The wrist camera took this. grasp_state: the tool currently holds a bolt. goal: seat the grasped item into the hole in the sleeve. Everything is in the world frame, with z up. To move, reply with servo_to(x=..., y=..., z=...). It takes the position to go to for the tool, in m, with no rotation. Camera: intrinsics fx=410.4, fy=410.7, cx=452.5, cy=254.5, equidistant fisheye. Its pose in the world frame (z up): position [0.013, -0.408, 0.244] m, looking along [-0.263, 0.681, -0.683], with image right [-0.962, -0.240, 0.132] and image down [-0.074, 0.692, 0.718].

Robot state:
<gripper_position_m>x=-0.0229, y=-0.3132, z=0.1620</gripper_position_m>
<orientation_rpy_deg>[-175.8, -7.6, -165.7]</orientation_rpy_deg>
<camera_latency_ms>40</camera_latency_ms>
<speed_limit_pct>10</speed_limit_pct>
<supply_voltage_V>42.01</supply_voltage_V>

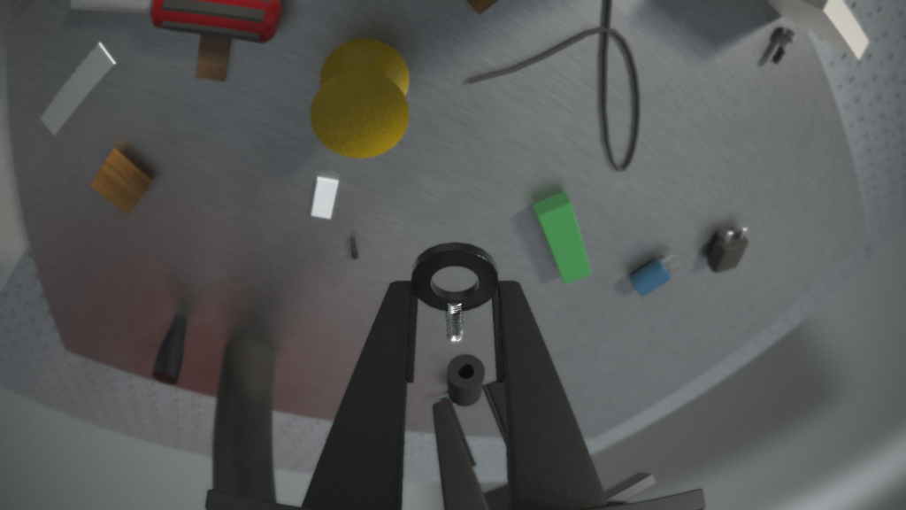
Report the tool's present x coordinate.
-0.0229 m
